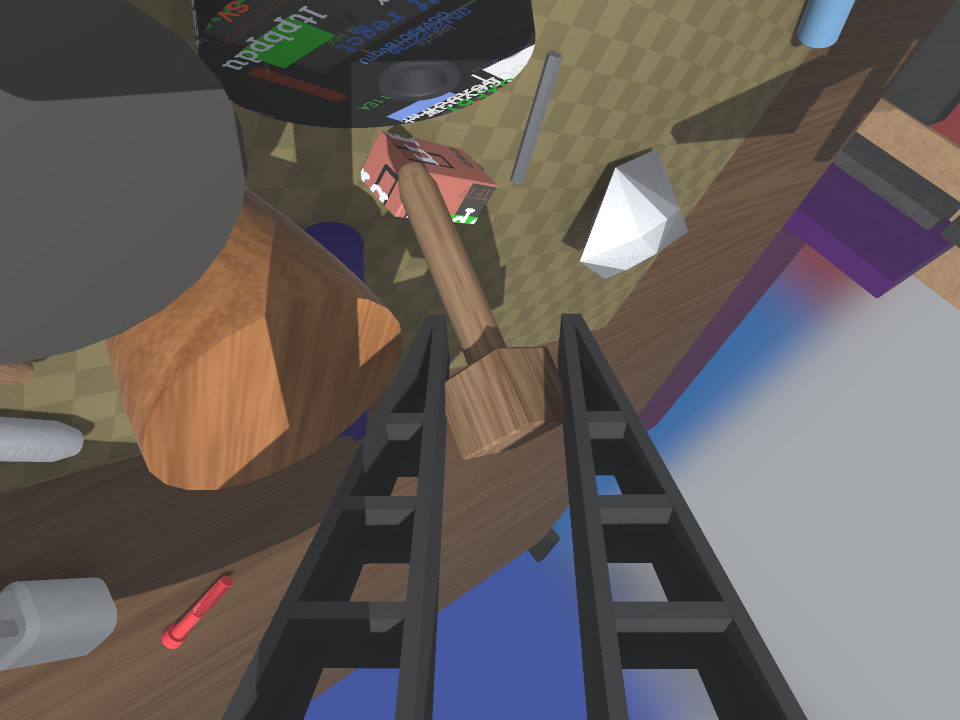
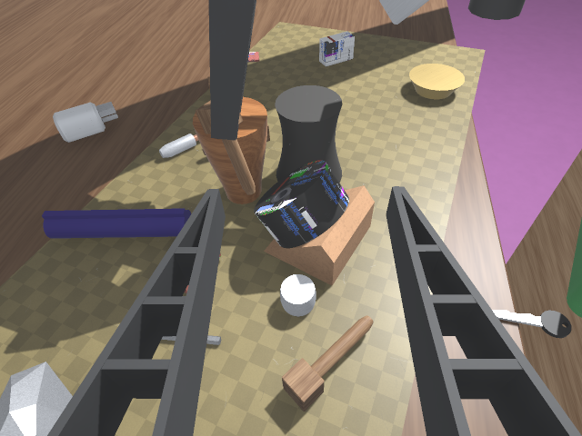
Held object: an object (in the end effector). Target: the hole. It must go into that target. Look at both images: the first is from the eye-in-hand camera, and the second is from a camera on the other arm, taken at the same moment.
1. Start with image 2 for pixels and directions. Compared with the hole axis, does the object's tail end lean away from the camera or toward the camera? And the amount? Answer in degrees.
toward, 16°

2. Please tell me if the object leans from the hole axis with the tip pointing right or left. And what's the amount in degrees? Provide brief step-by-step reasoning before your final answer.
Tip at (251, 192)
30 mm back along its center line: (236, 156)
If it were straight, that would be at (225, 159)
The difference has a component of 10.5 px right
At about 1.46 px/mm, that's 10.5 / 1.46 = 7.2 mm
Its tail end leans asin(7.2 / 30) = 14° that way, so its tip points left
Final answer: left, 14°

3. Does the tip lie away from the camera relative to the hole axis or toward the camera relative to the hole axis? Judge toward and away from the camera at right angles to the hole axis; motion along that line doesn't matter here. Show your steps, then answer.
Image 2: tip at (251, 192), hole at (280, 194)
Image 1: tip at (410, 171), hole at (419, 83)
Let g be the gap along the axis, d the offset away from image 2's camera, and s the offset to the right in image 2
s ≈ -15.8 mm
In image 2 it looks 14.2 mm out along the axis: 0.96 g + 0.28 d + 0.01 s = 14.2
In image 1 it looks -4.9 mm across the axis (right is positive): -1.0 d - 0.1 s = -4.9
Solving: g = 13.1 mm, d = 6.5 mm
Final answer: away

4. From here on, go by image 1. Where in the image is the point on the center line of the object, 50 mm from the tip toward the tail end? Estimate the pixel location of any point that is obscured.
(489, 360)

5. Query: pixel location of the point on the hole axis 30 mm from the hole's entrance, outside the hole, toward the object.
(438, 224)

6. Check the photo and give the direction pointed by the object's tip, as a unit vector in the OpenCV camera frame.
[-0.37, -0.89, 0.26]

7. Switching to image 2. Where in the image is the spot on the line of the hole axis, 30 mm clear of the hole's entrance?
(255, 161)

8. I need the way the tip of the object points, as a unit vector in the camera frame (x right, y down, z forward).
[0.28, 0.78, 0.56]

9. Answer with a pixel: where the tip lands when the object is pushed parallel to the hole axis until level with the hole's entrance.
(261, 206)

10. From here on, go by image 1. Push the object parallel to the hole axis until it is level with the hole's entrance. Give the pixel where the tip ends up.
(403, 116)

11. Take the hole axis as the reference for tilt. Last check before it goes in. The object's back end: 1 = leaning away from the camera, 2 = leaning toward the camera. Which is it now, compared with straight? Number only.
2

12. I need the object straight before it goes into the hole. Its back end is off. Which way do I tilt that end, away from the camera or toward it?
Away from the camera.
